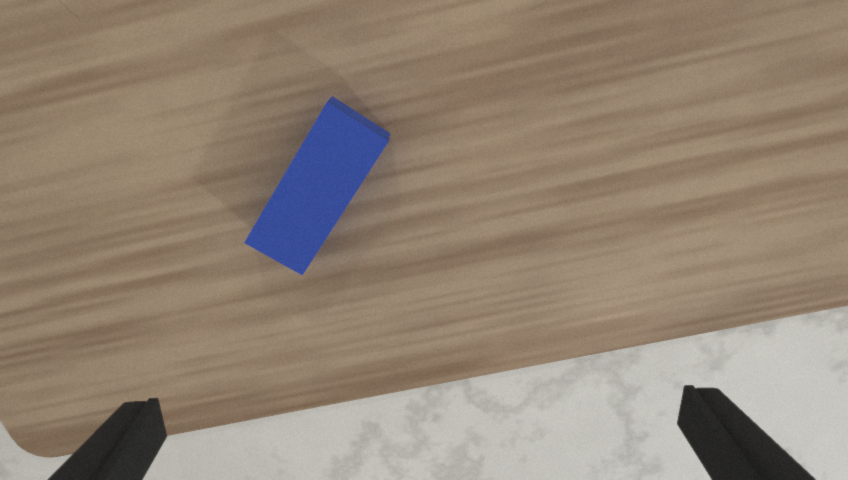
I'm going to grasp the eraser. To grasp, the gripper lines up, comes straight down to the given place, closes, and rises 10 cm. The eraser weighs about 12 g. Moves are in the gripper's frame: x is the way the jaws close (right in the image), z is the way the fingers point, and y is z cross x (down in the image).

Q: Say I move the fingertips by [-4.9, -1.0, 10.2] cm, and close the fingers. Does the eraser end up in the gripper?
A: Yes
